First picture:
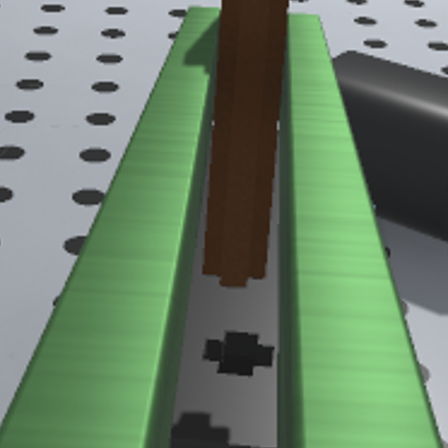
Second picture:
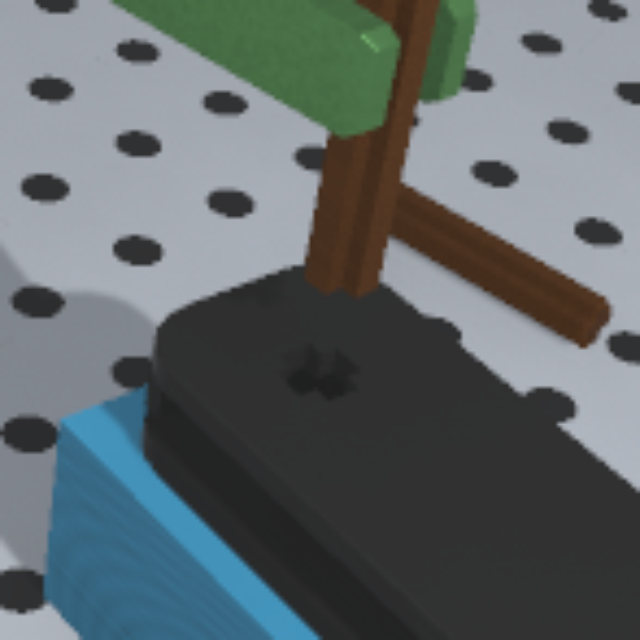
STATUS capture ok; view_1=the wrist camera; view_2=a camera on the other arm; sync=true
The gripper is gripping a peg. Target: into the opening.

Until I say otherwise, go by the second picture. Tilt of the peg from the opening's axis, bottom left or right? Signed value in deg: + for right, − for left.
0.3
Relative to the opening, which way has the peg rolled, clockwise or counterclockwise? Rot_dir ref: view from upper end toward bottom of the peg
counterclockwise
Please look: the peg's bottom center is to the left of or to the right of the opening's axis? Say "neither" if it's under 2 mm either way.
neither
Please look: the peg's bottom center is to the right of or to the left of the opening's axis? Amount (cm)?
0.03 cm right
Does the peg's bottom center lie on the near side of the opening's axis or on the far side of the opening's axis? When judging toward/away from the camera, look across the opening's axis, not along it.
far side
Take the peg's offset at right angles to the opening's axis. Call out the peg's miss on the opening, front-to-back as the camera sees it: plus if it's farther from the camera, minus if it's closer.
+1.6 mm
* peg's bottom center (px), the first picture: (234, 272)
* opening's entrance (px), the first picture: (238, 352)
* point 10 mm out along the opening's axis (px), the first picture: (243, 289)
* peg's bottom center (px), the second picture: (340, 278)
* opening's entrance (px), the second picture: (318, 371)
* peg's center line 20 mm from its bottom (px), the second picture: (369, 134)
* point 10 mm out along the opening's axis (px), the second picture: (332, 306)
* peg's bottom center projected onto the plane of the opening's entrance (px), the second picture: (322, 364)
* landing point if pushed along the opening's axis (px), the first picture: (228, 355)
